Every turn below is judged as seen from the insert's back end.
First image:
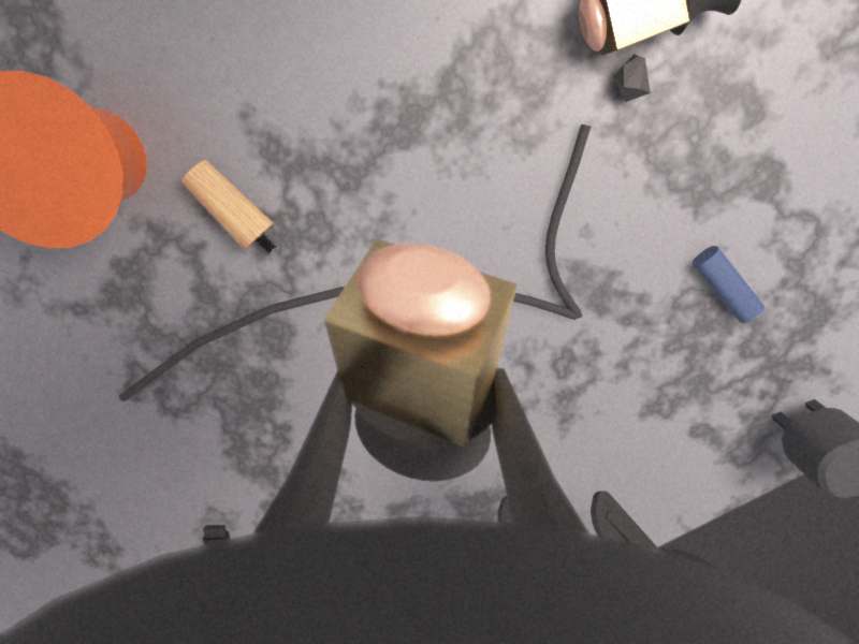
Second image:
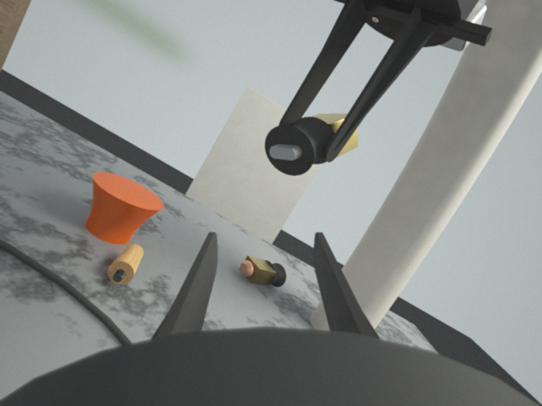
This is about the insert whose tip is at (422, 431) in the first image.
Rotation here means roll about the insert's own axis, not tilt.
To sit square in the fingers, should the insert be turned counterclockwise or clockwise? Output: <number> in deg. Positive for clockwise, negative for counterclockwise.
-23
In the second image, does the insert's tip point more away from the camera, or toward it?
toward
